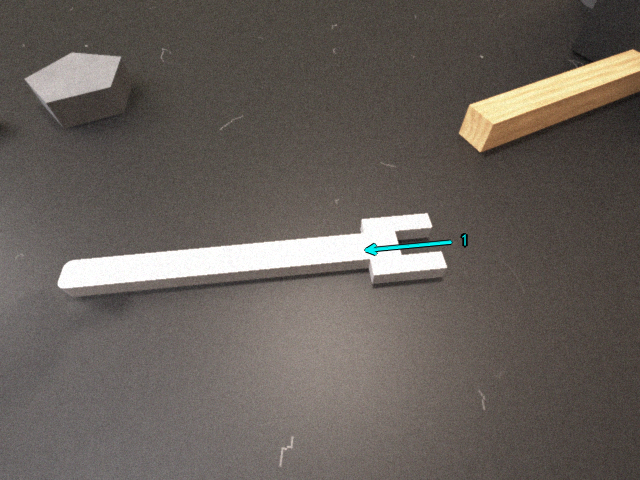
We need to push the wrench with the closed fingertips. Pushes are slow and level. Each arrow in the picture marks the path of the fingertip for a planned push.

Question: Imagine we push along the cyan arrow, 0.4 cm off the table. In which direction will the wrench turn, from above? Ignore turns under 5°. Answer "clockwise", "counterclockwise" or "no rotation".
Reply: no rotation
